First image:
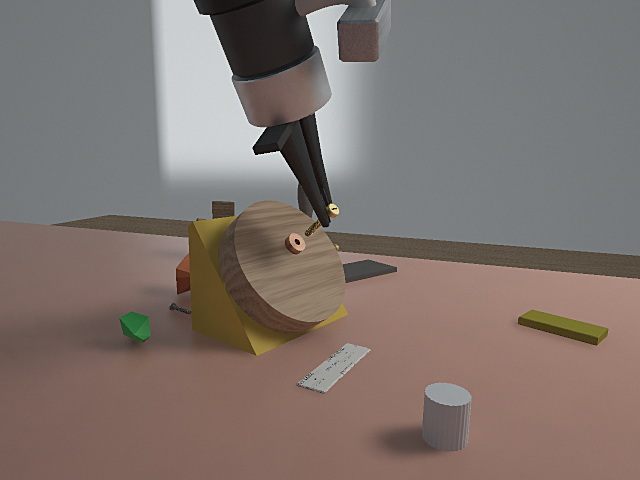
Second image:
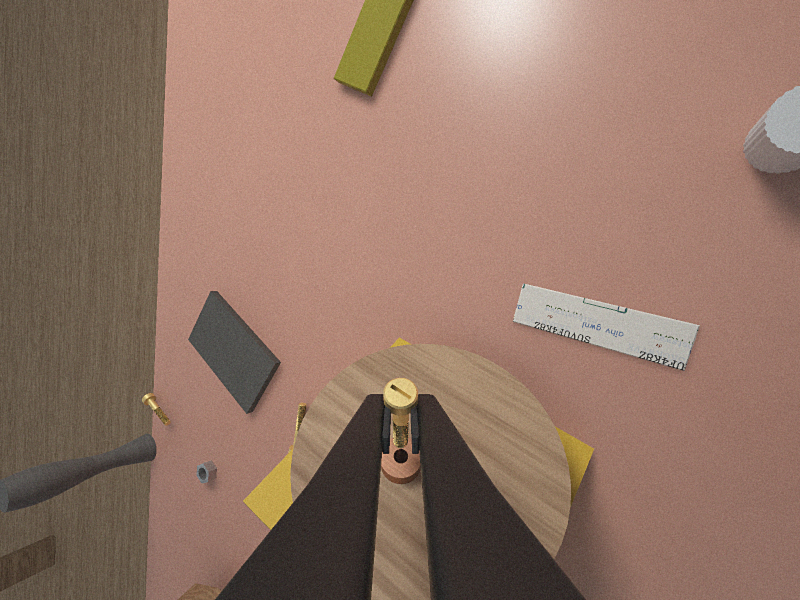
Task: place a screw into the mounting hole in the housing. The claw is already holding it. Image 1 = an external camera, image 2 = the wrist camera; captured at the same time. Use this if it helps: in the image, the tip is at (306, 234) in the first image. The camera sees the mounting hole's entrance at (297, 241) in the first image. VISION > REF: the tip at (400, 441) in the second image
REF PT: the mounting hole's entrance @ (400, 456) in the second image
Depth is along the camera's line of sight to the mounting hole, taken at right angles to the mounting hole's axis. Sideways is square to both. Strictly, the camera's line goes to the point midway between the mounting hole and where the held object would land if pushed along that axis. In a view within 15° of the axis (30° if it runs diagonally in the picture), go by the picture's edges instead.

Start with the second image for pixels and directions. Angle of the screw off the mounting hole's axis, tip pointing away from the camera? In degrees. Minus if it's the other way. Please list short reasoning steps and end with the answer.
If it were straight, the screw would be seen about 25° from end-on
It's seen about 22° from end-on
Its back end leans 25 - 22 = 3° nearer to the camera, so its tip points further from the camera
Final answer: 3
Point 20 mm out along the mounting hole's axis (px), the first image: (311, 230)
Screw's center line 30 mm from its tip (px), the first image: (327, 215)
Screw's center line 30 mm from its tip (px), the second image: (400, 405)
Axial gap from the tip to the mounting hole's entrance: 13.8 mm
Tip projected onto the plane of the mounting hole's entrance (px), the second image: (400, 456)
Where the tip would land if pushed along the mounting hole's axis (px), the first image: (297, 241)
